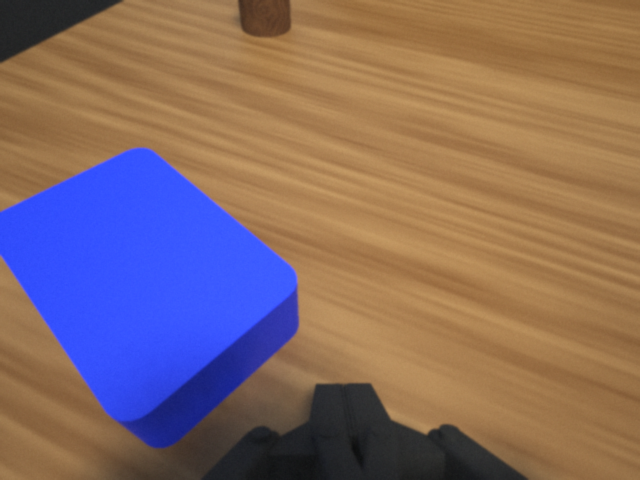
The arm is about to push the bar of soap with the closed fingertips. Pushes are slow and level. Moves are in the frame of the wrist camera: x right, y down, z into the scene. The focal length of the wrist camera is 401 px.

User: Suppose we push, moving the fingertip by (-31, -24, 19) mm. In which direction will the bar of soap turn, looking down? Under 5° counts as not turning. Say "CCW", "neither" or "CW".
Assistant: CCW
